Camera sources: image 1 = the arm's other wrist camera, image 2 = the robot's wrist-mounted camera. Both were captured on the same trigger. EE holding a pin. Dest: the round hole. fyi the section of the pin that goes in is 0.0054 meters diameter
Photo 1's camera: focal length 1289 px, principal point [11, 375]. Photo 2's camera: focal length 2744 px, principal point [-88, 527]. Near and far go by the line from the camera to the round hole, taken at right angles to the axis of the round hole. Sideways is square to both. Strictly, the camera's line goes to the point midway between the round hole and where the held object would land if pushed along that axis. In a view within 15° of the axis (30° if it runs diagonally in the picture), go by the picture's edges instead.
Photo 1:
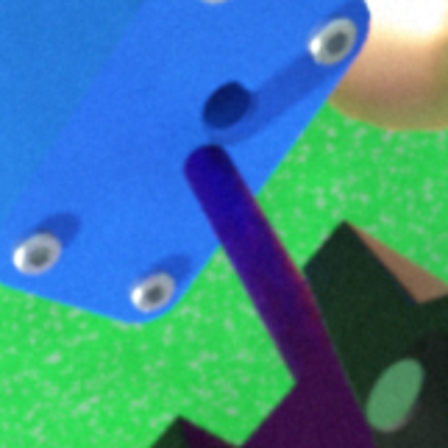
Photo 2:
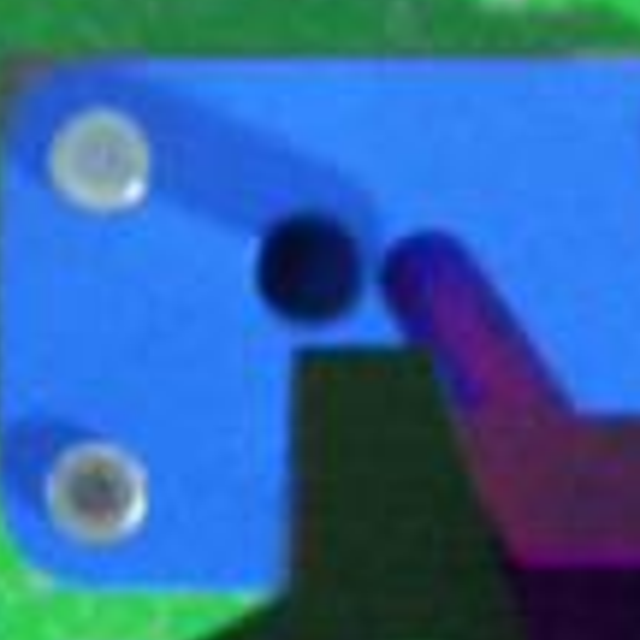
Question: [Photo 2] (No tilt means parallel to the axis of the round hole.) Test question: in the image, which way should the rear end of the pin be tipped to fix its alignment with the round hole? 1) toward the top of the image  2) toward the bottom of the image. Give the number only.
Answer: 1
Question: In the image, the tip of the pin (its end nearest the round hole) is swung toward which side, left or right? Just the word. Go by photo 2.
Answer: left
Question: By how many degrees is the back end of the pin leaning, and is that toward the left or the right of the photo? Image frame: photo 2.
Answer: 3°, toward the right.
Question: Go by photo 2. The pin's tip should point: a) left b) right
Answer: b
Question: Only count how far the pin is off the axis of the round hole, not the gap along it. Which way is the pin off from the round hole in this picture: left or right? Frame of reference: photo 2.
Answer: right
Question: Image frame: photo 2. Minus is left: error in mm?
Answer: 6.2 mm
